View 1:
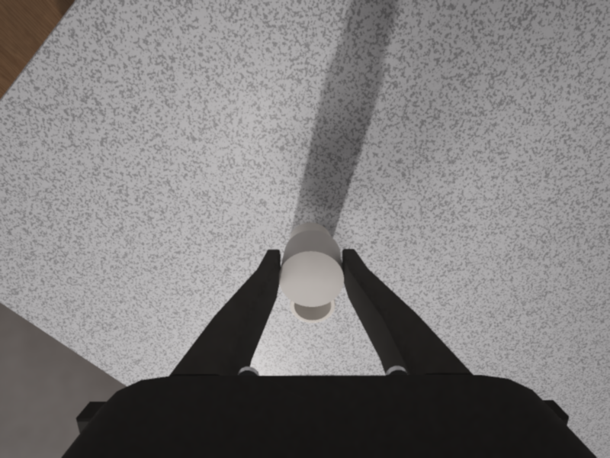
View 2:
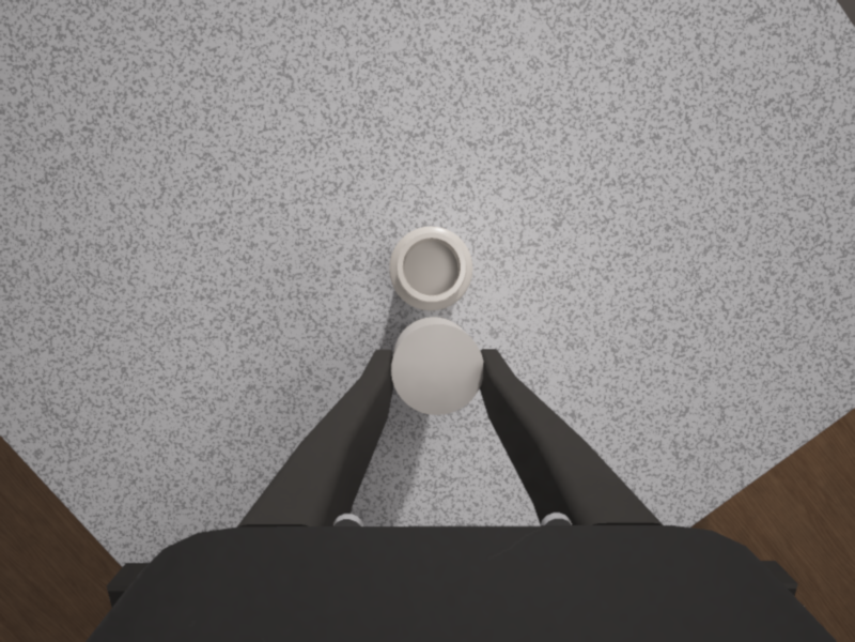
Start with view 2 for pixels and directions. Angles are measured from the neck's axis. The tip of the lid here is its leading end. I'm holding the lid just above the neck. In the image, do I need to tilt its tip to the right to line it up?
Yes

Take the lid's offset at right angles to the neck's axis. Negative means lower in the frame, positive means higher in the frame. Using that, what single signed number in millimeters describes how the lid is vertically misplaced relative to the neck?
-40 mm

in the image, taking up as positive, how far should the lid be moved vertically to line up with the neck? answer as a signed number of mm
+40 mm

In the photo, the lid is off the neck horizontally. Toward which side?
The right side

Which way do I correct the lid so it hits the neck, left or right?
left
